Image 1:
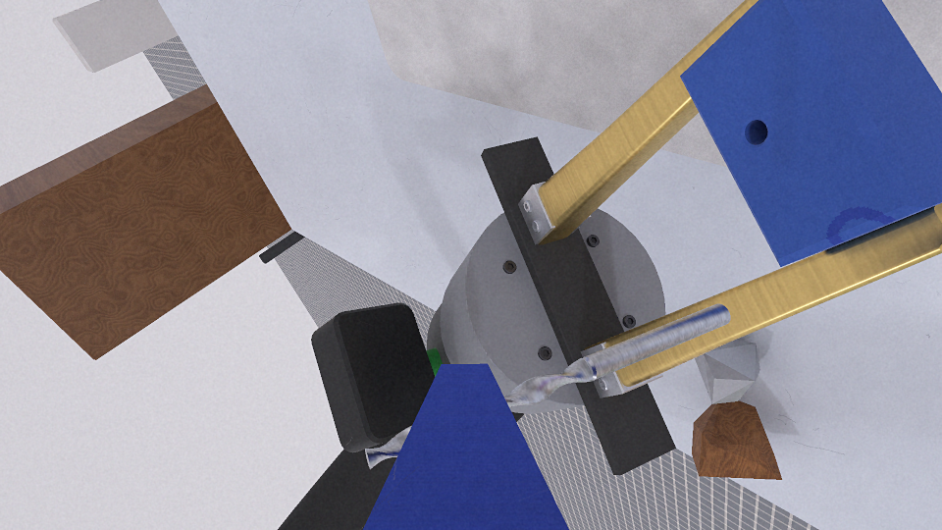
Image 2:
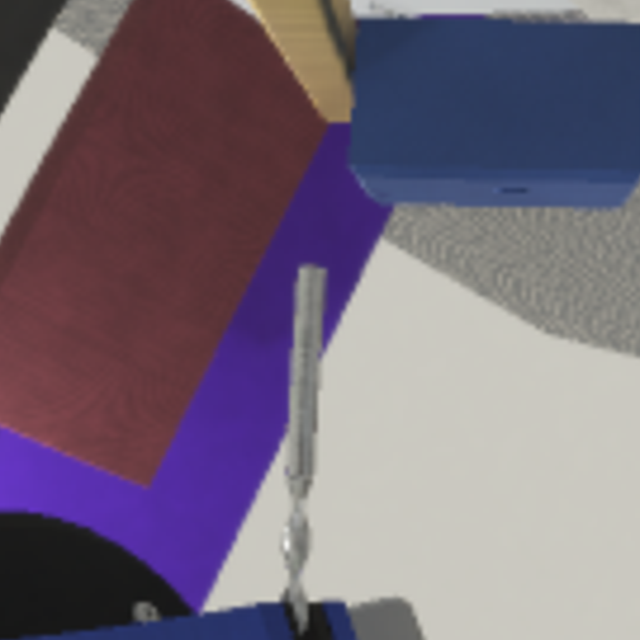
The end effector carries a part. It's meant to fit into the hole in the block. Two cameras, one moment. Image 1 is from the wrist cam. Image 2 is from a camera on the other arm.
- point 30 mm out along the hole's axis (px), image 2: [508, 401]
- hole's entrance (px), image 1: [754, 132]

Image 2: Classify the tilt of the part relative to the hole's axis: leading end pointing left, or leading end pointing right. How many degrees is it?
right, 1 degree
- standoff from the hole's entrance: 13 mm
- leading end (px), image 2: [312, 267]
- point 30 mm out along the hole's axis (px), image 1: [620, 160]

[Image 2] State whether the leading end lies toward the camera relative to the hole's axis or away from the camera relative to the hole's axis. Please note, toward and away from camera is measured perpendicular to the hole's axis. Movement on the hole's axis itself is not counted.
toward
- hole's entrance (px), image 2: [512, 190]
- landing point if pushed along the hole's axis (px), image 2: [318, 169]
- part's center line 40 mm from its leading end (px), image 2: [295, 570]
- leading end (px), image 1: [722, 313]

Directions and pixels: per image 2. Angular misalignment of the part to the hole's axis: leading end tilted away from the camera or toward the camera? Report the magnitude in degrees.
away, 4 degrees

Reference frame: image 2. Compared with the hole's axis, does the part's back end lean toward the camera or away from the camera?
toward
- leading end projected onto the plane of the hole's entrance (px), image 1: [773, 292]
